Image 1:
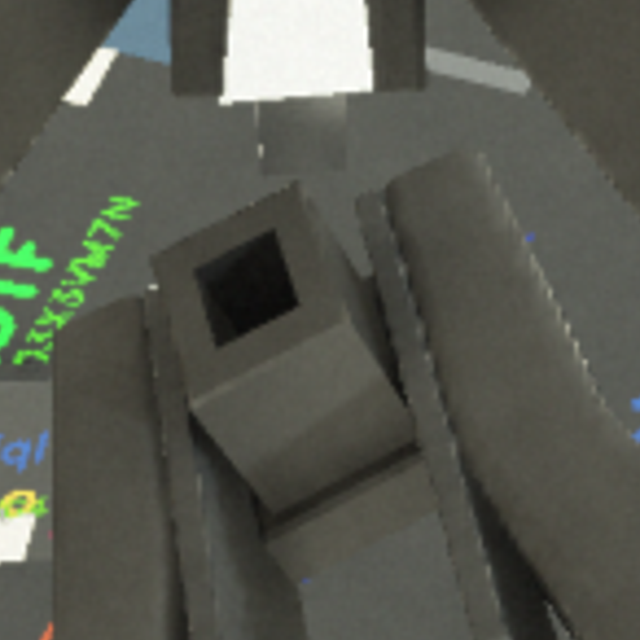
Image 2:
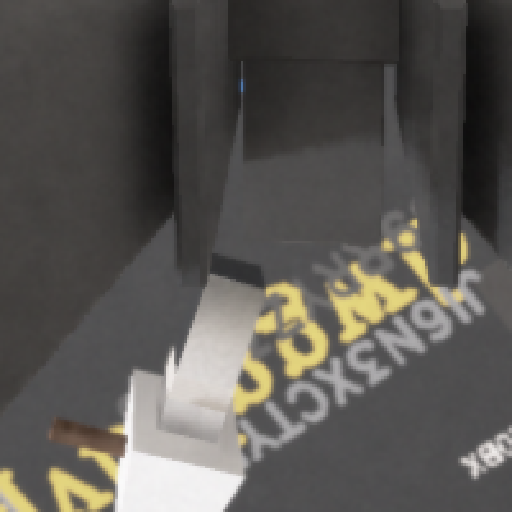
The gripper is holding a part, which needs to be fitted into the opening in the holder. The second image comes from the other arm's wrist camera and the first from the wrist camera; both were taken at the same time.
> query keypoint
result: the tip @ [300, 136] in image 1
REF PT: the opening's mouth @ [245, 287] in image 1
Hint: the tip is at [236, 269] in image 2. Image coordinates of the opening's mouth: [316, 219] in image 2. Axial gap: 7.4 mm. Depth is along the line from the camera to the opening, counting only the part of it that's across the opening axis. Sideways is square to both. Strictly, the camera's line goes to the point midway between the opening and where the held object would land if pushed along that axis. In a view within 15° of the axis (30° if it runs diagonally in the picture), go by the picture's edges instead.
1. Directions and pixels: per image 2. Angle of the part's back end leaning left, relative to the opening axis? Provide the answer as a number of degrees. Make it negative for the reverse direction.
18.3
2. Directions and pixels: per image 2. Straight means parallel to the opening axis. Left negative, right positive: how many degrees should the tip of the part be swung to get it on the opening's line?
-18.3°
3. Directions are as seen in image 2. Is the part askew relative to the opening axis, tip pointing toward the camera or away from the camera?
away
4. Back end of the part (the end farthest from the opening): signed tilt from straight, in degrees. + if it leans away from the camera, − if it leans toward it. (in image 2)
-3.3°
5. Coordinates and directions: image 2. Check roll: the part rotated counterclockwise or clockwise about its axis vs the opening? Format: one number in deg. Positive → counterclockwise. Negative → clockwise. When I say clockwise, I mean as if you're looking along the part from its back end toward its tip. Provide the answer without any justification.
-13.1
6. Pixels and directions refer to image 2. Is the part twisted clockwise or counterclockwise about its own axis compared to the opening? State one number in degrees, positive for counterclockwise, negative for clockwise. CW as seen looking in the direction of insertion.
-13.1
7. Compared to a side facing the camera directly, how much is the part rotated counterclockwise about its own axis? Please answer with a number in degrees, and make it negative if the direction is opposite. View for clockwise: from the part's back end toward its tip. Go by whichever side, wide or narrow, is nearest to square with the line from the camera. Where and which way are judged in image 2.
-11.8
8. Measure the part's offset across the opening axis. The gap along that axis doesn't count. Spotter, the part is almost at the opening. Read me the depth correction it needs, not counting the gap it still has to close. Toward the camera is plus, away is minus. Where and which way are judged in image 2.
+5 mm
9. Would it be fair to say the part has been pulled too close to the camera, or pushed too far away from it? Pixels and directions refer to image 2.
pushed
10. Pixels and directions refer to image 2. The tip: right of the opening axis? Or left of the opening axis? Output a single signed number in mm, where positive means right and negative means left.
-8
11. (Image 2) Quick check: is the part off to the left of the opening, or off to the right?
It's off to the left.
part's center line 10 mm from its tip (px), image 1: [298, 54]
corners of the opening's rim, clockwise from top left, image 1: [192, 269], [273, 227], [300, 305], [216, 350]
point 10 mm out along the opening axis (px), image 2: [315, 315]
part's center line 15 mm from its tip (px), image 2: [190, 404]
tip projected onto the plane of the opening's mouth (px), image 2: [236, 201]
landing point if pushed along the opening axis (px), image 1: [332, 189]
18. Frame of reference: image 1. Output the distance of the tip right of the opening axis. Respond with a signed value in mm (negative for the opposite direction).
9
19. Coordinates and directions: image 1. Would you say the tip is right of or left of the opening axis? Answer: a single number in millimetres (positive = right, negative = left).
9
